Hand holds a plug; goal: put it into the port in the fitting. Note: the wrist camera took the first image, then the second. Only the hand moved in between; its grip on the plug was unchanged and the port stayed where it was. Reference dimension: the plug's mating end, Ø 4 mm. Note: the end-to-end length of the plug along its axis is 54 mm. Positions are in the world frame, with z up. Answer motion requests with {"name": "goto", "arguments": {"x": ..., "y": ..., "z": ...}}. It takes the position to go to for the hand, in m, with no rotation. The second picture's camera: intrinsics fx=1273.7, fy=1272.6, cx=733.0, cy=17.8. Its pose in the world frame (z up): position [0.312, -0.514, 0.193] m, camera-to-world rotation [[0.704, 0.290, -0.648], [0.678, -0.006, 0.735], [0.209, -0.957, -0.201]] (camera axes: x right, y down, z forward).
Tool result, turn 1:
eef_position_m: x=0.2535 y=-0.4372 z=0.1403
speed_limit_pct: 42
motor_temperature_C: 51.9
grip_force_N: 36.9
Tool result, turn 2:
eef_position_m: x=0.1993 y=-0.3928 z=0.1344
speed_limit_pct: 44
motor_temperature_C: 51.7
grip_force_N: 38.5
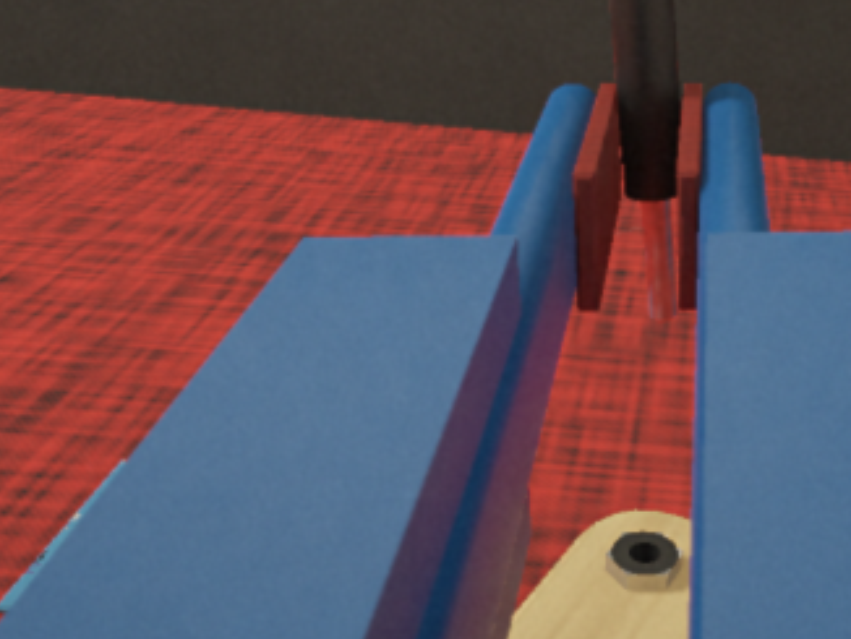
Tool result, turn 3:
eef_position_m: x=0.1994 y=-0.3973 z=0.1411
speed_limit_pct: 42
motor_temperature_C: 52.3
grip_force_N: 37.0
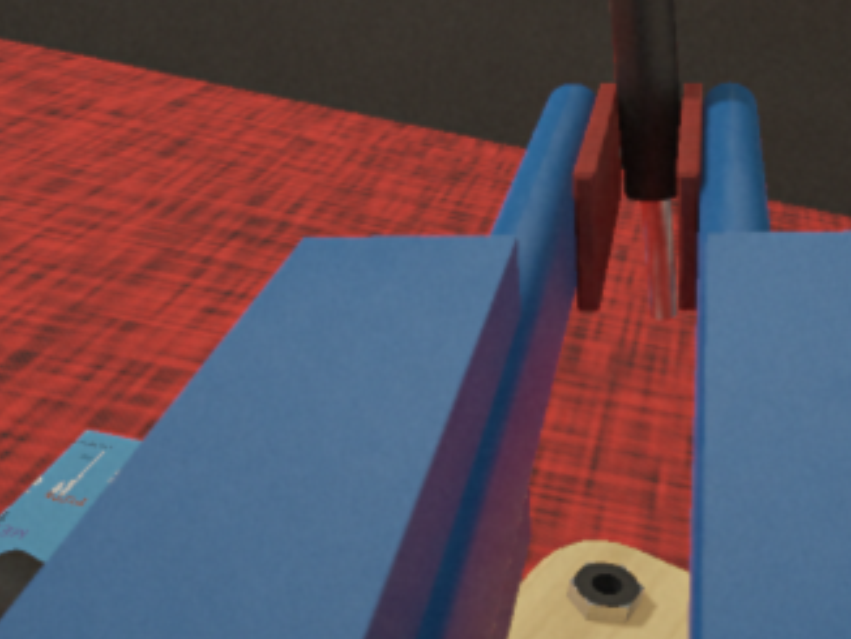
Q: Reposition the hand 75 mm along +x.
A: {"name": "goto", "arguments": {"x": 0.2744, "y": -0.3973, "z": 0.1411}}
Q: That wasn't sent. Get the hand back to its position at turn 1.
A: {"name": "goto", "arguments": {"x": 0.2535, "y": -0.4372, "z": 0.1403}}
